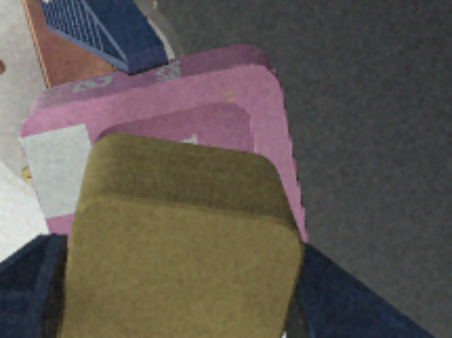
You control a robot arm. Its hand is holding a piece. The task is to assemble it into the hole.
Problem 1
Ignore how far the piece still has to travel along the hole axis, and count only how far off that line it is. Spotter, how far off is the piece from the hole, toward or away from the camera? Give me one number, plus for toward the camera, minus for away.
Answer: +5.3 mm

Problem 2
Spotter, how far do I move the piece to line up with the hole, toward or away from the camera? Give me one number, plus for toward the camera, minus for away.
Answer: -5.3 mm

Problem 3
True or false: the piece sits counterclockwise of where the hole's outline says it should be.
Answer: False.

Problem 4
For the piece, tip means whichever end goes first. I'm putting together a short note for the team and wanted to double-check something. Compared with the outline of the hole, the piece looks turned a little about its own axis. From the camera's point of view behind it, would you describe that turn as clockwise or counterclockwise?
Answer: Clockwise

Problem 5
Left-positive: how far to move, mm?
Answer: -2.2 mm

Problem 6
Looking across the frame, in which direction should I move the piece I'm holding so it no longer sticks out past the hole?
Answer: To the right.

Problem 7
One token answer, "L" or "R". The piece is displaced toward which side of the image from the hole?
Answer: L

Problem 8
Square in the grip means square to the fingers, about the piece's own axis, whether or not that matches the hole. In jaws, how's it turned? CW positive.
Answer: +7.4°
